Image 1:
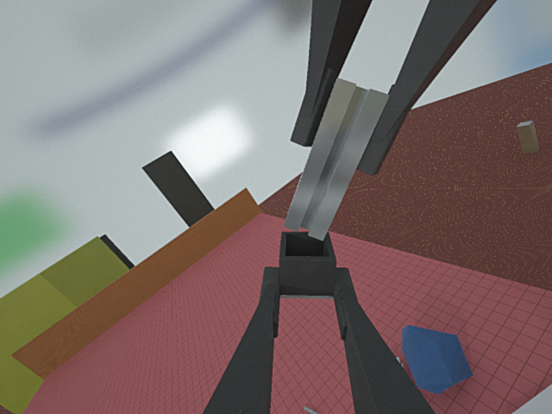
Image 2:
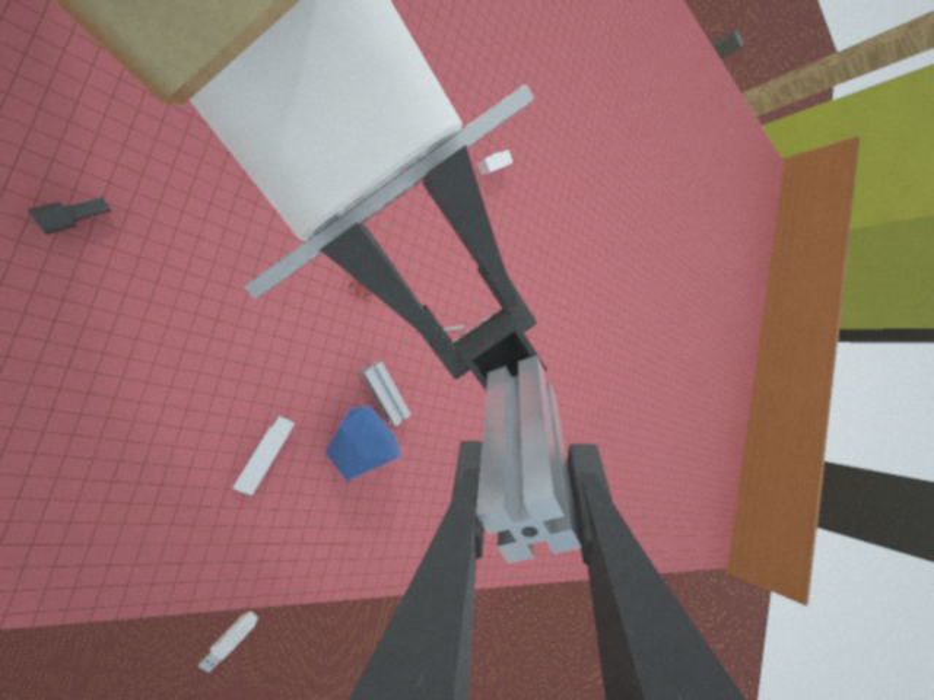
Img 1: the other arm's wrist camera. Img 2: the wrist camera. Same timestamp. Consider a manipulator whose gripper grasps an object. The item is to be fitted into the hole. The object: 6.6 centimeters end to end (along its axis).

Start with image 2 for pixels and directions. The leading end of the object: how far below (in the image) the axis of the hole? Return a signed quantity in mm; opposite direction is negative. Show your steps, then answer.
Tip at (522,384), hole at (506,365)
Gap along the axis ≈ 7.4 mm
Pushed straight in, it lands at (516,377)
Its miss has a component of 13.0 px toward the bottom of the picture
Scale that way ≈ 2.29 px/mm
Offset = 13.0 / 2.29 = 5.7 mm
Final answer: +5.7

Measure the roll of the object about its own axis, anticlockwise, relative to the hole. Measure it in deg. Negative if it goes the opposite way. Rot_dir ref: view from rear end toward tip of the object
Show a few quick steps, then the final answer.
Across its tip, its midline runs from (498,392) to (546,376)
Matched to the hole, that would run from (500,394) to (545,373)
So it's rolled about 7° clockwise
Final answer: -7

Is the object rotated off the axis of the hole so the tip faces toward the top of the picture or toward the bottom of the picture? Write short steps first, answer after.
Tip at (522,384)
50 mm back along its center line: (527,483)
If it were straight, that would be at (579,457)
The difference has a component of 25.9 px toward the bottom of the picture
At about 3.03 px/mm, that's 25.9 / 3.03 = 8.5 mm
Its rear end leans asin(8.5 / 50) = 10° that way, so its tip points toward the top of the picture
Final answer: Up

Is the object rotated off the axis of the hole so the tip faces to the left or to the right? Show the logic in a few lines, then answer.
Tip at (522,384)
50 mm back along its center line: (527,483)
If it were straight, that would be at (579,457)
The difference has a component of 46.9 px to the left
At about 3.41 px/mm, that's 46.9 / 3.41 = 13.8 mm
Its rear end leans asin(13.8 / 50) = 16° that way, so its tip points to the right
Final answer: Right

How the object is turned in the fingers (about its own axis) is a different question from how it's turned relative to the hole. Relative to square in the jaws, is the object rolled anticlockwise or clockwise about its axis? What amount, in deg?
Anticlockwise, 24°
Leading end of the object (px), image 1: (304,224)
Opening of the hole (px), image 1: (306,244)
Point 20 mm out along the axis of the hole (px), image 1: (306,207)
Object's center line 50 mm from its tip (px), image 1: (343,127)
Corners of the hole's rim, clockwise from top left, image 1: (286,233), (324,233), (329,256), (284,256)
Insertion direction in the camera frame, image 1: [0.03, 0.91, 0.40]
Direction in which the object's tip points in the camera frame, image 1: [-0.29, 0.86, 0.41]
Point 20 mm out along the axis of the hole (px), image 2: (522,385)
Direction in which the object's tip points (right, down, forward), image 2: [0.09, -0.49, 0.87]
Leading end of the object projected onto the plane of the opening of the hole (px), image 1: (304,236)
